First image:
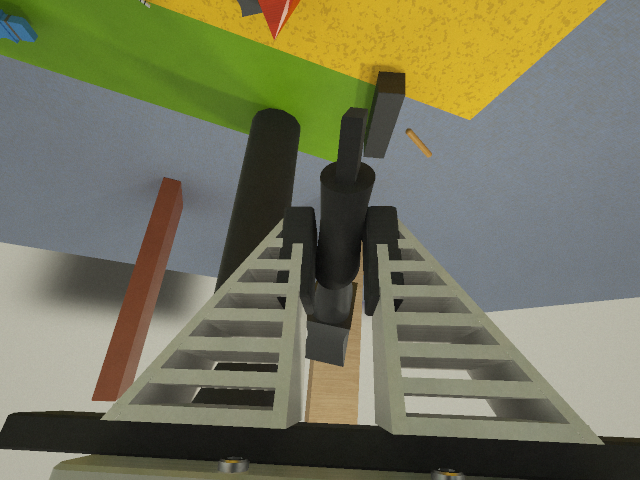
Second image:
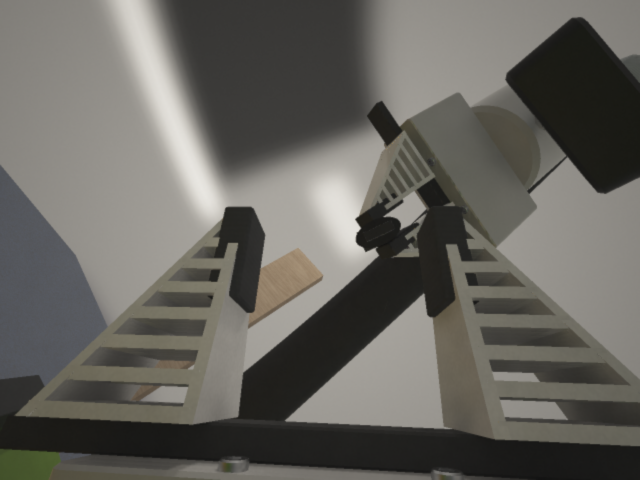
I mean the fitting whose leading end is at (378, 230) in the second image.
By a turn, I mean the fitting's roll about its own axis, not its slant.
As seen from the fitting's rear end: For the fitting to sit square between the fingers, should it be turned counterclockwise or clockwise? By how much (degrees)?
Clockwise, 9°
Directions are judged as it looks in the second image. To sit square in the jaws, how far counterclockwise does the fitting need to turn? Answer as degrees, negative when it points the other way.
9
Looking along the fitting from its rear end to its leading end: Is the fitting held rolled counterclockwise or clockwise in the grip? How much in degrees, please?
Counterclockwise, 9°
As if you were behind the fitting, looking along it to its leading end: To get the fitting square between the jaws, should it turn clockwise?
Yes
